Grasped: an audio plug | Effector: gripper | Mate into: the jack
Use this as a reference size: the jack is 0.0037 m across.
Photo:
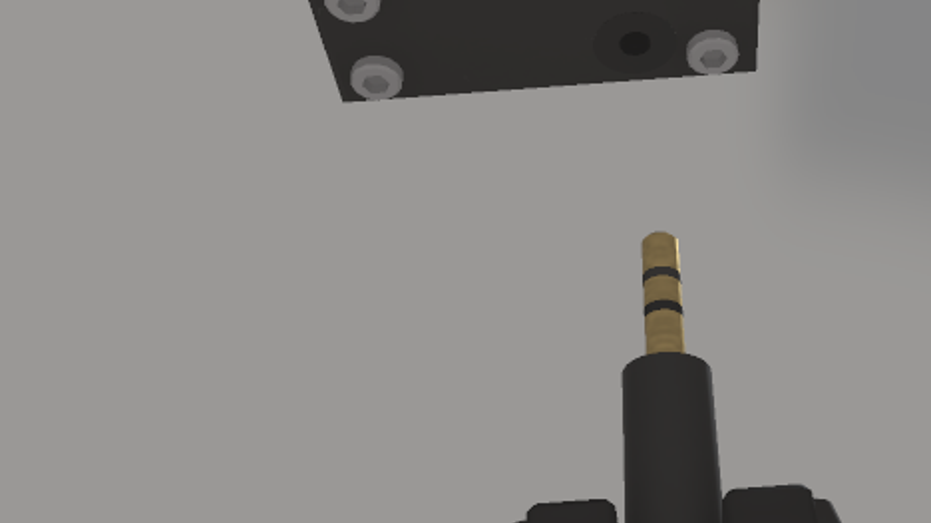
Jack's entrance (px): [635, 43]
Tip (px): [659, 238]
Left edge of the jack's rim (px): [618, 45]
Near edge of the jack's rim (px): [633, 31]
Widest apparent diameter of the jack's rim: 33 px
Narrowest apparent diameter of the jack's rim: 23 px
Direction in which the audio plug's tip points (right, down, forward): [-0.01, -0.71, 0.71]
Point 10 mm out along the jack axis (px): [640, 107]
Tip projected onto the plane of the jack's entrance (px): [640, 42]
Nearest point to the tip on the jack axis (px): [653, 239]
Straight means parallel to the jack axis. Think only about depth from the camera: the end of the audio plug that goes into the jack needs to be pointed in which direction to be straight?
Away from the camera
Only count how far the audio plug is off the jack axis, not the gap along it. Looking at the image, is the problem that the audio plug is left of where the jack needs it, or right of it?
It's right of it.
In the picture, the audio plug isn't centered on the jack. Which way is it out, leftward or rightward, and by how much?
Rightward, 1 mm
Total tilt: 2.8 degrees
